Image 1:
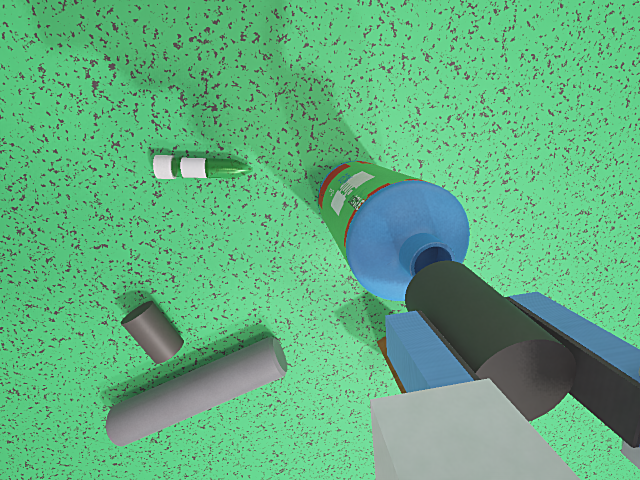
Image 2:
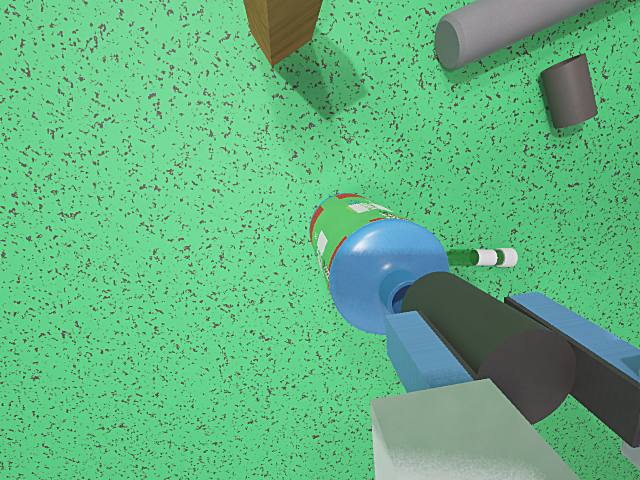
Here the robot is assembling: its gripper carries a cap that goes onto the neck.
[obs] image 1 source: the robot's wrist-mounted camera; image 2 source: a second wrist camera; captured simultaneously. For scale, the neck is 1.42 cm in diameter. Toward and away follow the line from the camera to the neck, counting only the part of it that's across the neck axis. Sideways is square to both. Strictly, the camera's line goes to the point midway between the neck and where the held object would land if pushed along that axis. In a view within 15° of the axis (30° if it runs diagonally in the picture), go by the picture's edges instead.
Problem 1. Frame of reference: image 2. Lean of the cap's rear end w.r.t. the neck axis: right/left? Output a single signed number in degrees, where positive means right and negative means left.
3

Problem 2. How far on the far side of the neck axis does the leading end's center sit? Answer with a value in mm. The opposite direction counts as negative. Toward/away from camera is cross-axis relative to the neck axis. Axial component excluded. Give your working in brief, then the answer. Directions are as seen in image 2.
Image 2: leading end at (435, 305), neck at (410, 302)
Image 1: leading end at (440, 293), neck at (433, 264)
Let g be the gap along the axis, d the offset away from image 2's camera, and s the offset to the right in image 2
s ≈ 4.5 mm
In image 2 it looks 4.8 mm out along the axis: 0.56 g + 0.83 d - 0.03 s = 4.8
In image 1 it looks 6.3 mm out along the axis: 0.57 g - 0.81 d - 0.1 s = 6.3
Solving: g = 10.4 mm, d = -1.0 mm
So: -1.0

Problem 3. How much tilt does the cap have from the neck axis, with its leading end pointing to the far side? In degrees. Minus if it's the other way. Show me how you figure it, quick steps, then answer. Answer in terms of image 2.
If it were straight, the cap would be seen about 37° from end-on
It's seen about 37° from end-on
Its rear end leans 37 - 37 = 0°
So: 0
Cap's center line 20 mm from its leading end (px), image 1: (483, 341)
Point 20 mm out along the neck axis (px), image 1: (472, 297)
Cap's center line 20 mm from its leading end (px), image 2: (482, 344)
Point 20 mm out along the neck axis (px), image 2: (442, 338)
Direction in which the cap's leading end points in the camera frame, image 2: [-0.13, -0.23, 0.97]
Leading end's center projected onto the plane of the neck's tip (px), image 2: (419, 290)
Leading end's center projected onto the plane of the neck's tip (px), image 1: (423, 277)
